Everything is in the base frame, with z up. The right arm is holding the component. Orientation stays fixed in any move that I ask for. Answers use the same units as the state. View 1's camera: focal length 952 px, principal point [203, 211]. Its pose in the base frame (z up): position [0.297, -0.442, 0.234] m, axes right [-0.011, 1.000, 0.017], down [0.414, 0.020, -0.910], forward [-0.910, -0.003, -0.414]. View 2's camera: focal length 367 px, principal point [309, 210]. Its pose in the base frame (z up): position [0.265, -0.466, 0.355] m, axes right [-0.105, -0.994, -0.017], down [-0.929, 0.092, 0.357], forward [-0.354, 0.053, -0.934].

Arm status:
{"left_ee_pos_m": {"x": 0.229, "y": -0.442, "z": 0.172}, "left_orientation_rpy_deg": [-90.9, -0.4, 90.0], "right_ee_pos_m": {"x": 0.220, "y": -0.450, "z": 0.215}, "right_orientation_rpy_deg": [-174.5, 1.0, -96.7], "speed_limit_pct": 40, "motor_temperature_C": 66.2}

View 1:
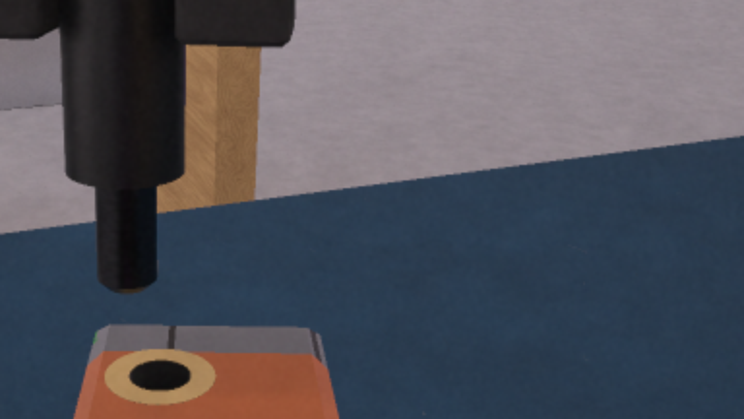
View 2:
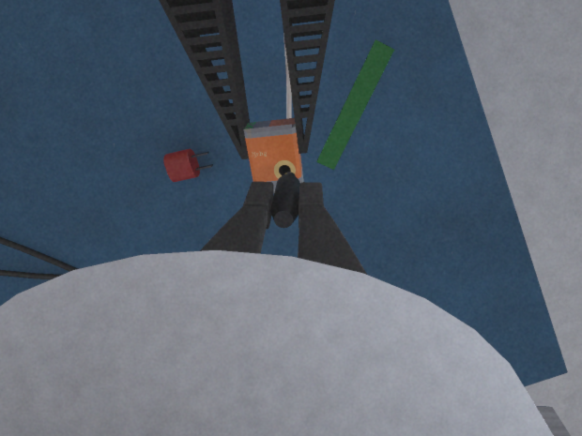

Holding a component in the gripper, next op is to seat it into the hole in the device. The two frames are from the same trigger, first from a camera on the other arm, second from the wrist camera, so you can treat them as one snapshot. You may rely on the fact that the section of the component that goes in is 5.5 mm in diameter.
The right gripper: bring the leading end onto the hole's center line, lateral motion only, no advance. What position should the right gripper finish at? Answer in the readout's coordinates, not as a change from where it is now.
{"x": 0.220, "y": -0.447, "z": 0.215}
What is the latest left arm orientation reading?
[-90.9, -0.4, 90.0]
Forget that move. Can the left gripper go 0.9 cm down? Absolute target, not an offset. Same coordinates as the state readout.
{"x": 0.229, "y": -0.442, "z": 0.163}
